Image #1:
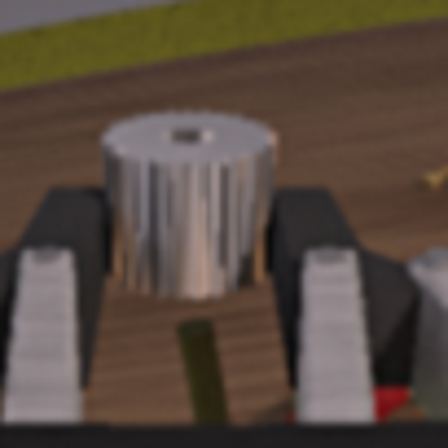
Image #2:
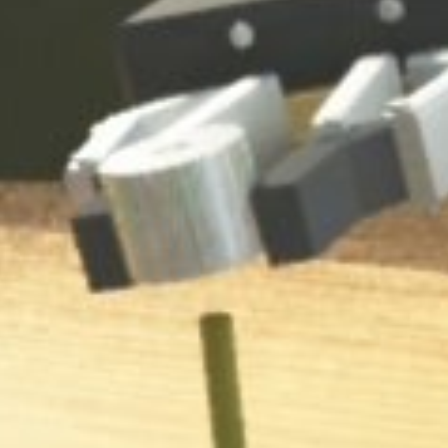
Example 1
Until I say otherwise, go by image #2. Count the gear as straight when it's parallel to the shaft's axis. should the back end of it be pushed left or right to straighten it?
right

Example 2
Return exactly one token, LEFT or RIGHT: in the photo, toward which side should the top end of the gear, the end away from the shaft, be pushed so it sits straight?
RIGHT

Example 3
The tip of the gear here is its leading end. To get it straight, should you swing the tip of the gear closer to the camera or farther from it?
farther

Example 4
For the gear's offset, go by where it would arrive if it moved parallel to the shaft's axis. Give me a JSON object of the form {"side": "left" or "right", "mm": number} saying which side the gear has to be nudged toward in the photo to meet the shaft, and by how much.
{"side": "right", "mm": 1}

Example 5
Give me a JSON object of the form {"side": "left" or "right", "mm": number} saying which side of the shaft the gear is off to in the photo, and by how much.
{"side": "left", "mm": 1}
